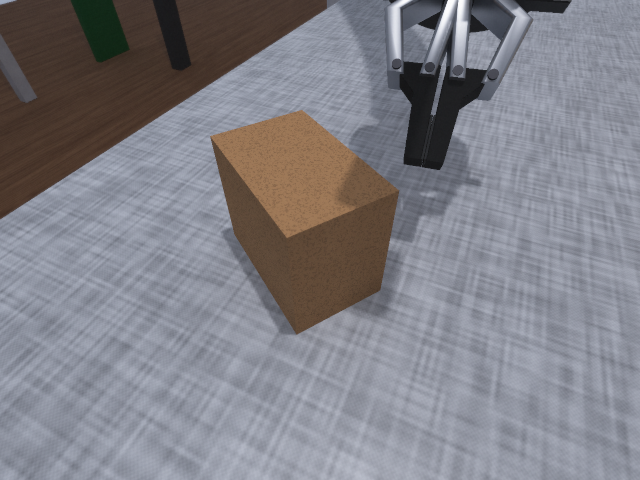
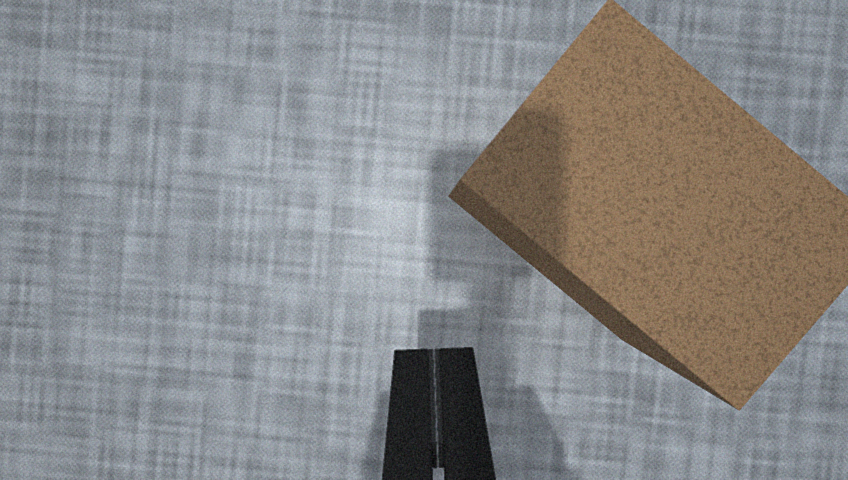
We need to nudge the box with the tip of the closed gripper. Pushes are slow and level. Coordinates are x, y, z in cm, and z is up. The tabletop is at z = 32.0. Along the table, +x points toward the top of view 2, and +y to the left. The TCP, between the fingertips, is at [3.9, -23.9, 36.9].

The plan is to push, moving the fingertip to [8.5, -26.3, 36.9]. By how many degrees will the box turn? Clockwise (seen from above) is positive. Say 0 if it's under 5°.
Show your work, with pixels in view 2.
The push goes from [434, 365] to [536, 172].
In view 2, it goes mostly up.
The center of mass is at [617, 210]. Projected to the push's height, it's at [645, 208].
The push's line passes left of the center of mass.
Pushing up, left of the center of mass, turns it clockwise.
Answer: 25
